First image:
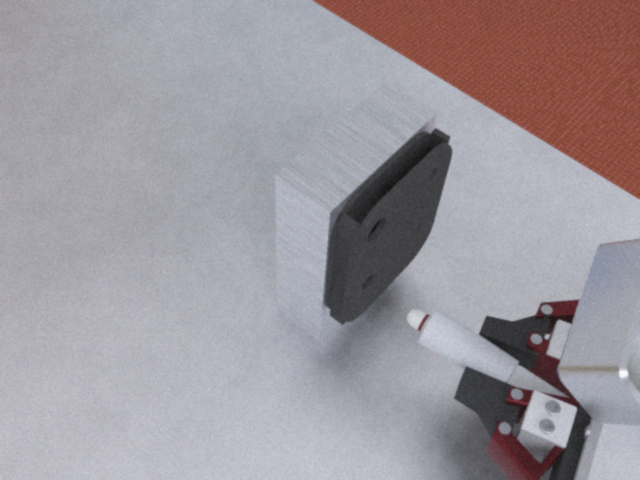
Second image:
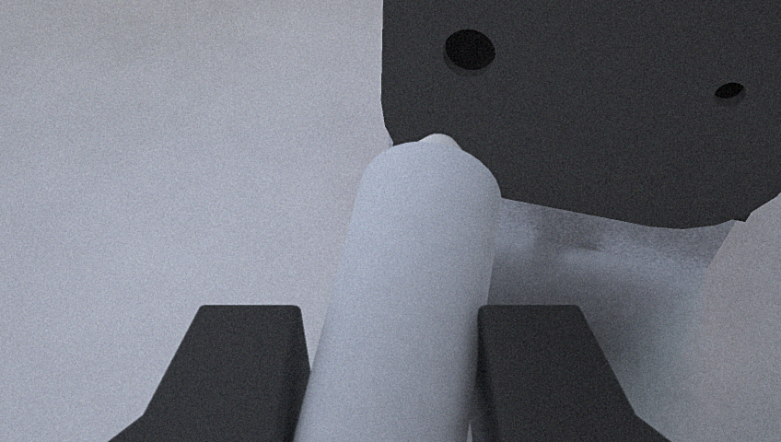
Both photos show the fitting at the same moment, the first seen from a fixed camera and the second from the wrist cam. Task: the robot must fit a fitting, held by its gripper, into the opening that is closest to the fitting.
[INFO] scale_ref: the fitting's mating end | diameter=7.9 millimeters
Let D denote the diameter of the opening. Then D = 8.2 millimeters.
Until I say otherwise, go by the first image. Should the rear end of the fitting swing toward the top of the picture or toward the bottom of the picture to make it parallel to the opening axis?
Down
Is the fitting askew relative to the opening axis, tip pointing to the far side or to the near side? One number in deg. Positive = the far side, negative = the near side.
-1.3
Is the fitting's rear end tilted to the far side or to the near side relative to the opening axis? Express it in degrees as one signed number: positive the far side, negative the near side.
1.3
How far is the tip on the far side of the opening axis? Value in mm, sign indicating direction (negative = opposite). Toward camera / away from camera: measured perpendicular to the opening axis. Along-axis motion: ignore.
1.3
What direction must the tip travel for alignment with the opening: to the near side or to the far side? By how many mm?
Near side, 1.3 mm
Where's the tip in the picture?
(409,314)
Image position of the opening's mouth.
(367,282)
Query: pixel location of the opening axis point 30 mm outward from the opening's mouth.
(424,322)
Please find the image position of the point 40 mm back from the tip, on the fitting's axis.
(493,365)
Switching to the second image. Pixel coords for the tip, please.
(439,150)
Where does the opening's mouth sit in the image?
(468,54)
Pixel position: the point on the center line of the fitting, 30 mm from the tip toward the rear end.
(400,339)
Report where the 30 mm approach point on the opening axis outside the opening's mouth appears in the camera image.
(428,177)
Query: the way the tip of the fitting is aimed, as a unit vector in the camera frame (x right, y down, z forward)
[0.18, -0.69, 0.71]
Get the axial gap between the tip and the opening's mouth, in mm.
22.7 mm
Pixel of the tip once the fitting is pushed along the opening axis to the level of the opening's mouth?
(467,62)
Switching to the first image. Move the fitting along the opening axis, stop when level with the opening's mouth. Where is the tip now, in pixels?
(367,283)
